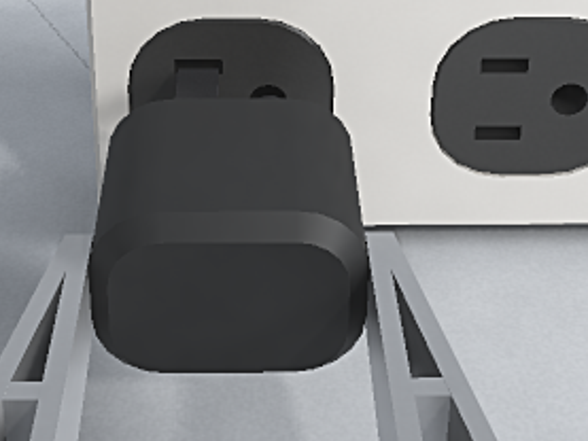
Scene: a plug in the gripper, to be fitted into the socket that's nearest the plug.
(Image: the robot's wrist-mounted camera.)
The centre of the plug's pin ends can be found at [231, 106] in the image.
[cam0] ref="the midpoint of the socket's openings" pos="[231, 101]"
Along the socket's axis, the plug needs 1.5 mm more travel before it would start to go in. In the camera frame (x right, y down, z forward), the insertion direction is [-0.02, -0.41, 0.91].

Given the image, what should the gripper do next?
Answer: It's lined up and straight, so guide it straight in.
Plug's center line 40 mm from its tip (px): [229, 281]
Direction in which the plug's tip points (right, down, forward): [-0.02, -0.41, 0.91]
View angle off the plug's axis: 34°
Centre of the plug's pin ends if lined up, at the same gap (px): [231, 106]
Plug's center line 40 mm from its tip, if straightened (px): [229, 280]
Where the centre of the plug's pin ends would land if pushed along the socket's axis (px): [231, 100]
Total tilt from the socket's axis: 0°
